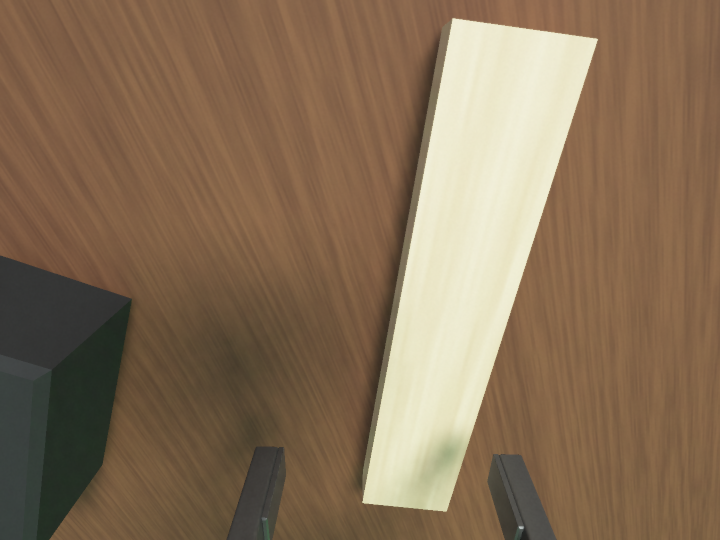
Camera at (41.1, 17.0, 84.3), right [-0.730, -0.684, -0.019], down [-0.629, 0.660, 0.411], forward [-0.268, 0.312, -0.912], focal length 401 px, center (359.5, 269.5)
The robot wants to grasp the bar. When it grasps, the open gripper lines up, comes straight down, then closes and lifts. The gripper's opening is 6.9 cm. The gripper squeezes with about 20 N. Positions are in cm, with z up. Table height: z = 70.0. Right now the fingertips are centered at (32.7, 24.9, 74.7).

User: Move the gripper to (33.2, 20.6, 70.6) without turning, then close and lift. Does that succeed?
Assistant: Yes
